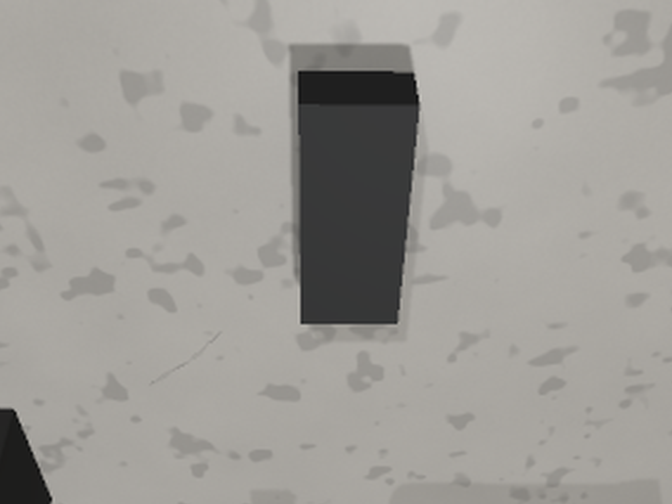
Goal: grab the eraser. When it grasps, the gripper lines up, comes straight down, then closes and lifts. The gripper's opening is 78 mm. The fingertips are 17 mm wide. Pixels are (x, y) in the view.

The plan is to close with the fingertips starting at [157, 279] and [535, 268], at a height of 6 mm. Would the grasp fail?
No.
